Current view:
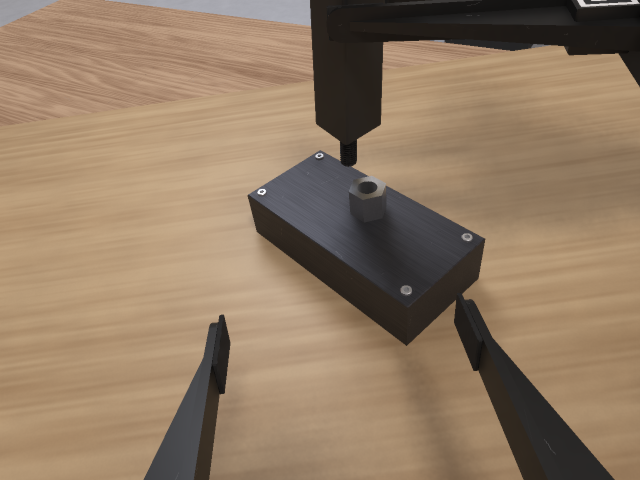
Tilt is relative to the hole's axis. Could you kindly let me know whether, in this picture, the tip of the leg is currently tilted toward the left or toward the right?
The tip is tilted toward the left.
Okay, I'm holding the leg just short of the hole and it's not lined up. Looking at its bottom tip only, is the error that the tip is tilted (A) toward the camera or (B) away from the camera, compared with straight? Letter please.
B
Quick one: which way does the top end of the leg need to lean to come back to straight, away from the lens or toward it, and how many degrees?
Away from the lens, 6.7°
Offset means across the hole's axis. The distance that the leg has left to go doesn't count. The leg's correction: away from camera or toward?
Toward the camera.
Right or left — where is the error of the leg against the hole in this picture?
Left
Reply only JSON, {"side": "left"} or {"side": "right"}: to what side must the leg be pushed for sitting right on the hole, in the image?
{"side": "right"}
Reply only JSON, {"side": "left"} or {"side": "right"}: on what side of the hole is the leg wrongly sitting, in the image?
{"side": "left"}
